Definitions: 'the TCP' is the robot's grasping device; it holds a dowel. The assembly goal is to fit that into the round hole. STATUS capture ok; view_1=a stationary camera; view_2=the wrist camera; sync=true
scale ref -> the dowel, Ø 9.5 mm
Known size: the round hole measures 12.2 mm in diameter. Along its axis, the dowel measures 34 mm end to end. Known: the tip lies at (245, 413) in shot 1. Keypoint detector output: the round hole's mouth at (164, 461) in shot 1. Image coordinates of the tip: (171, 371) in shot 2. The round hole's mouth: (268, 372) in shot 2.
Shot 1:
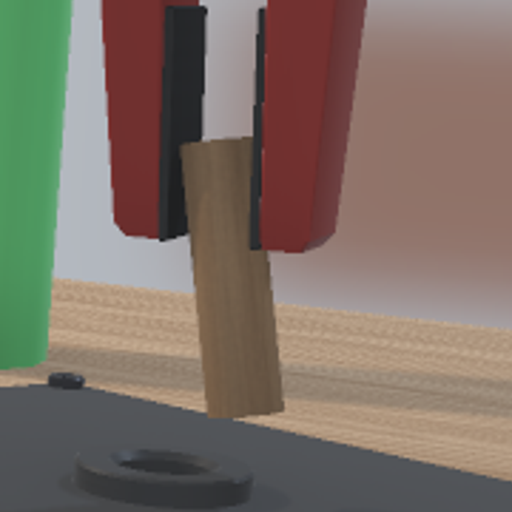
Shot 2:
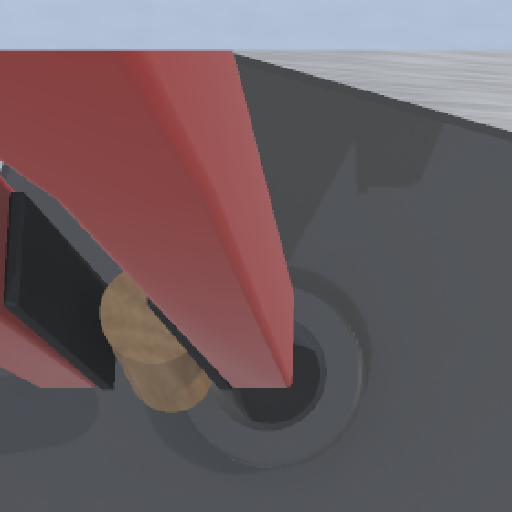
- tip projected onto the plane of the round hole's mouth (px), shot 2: (186, 382)
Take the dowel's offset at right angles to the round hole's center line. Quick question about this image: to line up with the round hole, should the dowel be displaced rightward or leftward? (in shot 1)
It should be displaced leftward.
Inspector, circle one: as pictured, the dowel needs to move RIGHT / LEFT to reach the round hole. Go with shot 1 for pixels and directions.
Left
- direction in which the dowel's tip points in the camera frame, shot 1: [0.10, 0.99, -0.03]
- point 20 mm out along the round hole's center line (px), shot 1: (176, 303)
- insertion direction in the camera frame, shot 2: [0.00, 0.06, 1.00]
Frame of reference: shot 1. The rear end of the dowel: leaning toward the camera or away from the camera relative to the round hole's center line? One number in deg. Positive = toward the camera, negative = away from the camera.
-4
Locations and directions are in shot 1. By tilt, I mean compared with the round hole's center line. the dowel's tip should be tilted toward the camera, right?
no
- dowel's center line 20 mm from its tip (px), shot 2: (160, 340)
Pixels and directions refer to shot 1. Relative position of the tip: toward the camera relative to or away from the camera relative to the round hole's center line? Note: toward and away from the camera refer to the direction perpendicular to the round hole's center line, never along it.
toward
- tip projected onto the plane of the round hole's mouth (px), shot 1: (241, 473)
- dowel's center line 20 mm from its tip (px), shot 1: (229, 251)
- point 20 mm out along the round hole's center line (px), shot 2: (234, 341)
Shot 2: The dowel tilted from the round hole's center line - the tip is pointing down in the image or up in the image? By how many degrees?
0°
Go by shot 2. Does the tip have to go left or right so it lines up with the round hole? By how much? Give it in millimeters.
10 mm right
